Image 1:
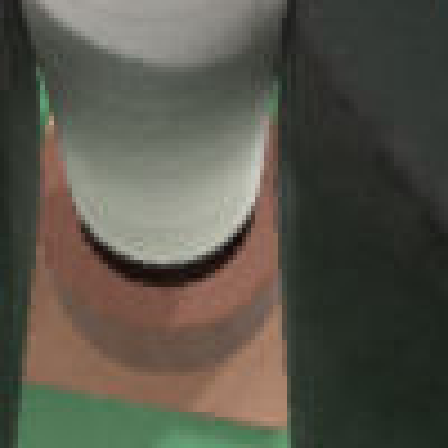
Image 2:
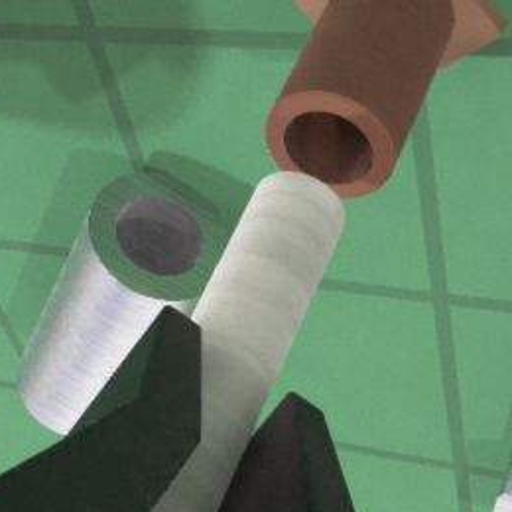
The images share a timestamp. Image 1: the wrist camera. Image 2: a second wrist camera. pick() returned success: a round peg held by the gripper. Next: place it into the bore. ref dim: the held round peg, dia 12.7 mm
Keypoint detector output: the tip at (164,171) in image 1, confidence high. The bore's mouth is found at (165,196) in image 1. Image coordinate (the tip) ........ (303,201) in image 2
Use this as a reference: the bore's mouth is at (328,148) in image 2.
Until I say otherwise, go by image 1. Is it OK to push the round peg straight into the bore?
Yes. It's lined up and straight, so slide it straight in.
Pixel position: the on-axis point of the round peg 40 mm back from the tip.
(157,34)
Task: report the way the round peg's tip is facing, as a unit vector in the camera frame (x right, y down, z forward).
[0.00, 0.22, 0.98]
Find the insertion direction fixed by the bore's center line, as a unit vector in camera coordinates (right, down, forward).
[0.00, 0.22, 0.98]
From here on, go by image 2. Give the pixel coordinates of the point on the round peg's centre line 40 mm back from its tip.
(190,438)
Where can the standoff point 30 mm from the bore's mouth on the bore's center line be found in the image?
(251,309)
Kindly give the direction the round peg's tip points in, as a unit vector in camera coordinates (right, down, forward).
[0.37, -0.80, 0.47]
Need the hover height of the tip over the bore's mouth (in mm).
10 mm
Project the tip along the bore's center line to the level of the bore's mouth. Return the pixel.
(328,148)
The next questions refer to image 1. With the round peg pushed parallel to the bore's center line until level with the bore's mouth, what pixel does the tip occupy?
(165,197)
